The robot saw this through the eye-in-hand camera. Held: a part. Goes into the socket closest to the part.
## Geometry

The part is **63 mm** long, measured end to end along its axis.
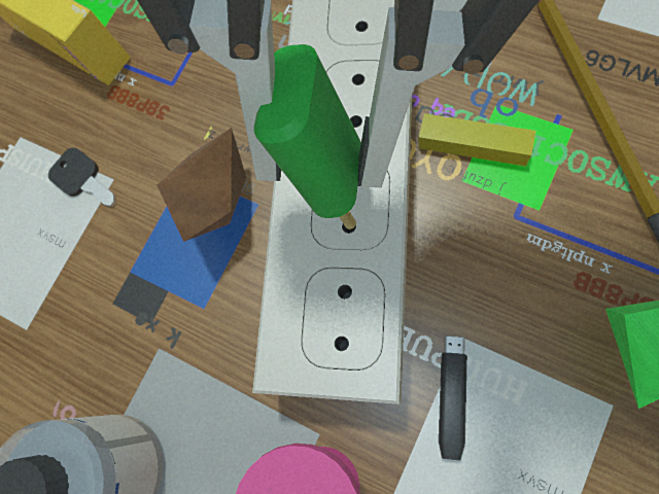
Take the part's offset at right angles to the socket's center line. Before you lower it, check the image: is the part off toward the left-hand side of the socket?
No

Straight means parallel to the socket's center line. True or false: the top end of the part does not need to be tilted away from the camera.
True

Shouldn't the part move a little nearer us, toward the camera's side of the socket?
No

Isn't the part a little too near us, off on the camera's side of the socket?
Yes

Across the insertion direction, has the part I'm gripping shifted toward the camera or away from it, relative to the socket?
It has shifted toward the camera.

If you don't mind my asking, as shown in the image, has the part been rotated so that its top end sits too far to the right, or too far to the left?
Its top end sits 8° too far to the left.

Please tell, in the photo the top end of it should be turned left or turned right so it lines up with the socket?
right
